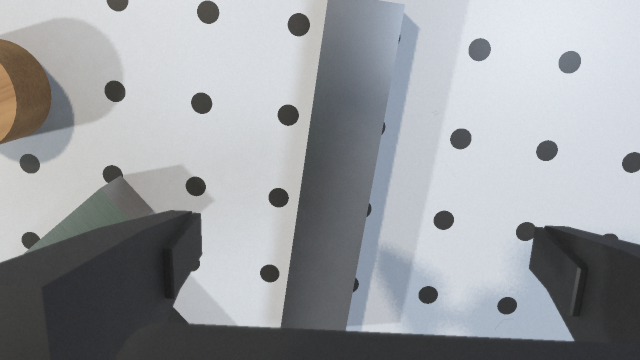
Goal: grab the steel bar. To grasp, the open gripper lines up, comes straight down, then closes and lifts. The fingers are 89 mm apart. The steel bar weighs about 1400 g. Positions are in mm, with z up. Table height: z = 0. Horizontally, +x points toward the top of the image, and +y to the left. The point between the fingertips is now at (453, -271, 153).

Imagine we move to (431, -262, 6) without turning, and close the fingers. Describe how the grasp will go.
It's held firmly, and lifts cleanly.
